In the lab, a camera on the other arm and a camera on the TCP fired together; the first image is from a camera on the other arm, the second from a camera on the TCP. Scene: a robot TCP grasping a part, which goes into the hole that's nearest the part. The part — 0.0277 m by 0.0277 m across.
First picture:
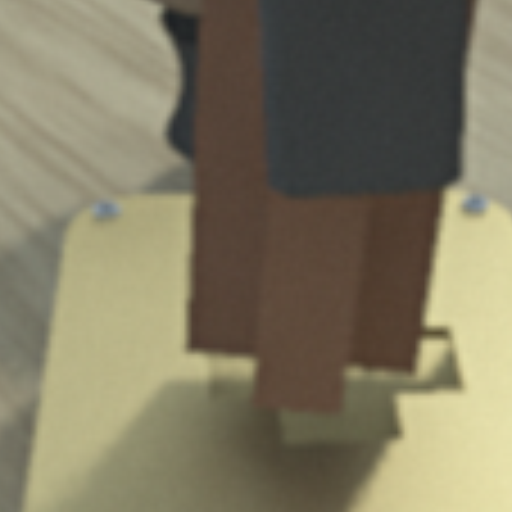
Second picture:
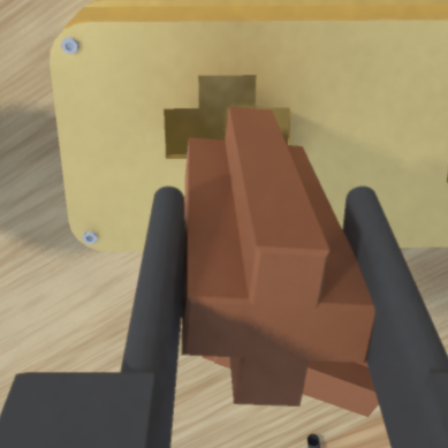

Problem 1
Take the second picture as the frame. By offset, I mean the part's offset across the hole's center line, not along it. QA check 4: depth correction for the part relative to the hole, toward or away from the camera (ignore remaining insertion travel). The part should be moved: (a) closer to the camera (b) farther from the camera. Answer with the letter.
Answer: a

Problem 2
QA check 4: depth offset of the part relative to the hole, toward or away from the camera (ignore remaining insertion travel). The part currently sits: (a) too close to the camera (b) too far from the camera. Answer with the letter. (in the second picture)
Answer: b

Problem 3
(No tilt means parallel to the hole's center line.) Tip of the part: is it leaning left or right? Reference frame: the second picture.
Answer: Left.

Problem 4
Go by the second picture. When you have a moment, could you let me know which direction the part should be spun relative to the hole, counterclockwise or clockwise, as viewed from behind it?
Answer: Counterclockwise

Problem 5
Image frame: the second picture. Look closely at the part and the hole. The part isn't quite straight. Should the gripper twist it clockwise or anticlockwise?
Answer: anticlockwise

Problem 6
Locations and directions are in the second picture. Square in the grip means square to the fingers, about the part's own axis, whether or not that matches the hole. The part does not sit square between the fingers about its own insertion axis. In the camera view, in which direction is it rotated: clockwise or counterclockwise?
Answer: Clockwise

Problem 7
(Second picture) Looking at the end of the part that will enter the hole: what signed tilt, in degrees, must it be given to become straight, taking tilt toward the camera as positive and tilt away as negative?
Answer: 4°

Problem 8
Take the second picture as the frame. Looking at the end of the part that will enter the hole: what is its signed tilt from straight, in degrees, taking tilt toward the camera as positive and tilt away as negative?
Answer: -4°

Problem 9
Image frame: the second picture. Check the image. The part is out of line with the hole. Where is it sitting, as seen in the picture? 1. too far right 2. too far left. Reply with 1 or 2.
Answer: 1

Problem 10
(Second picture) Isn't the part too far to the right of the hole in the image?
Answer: Yes
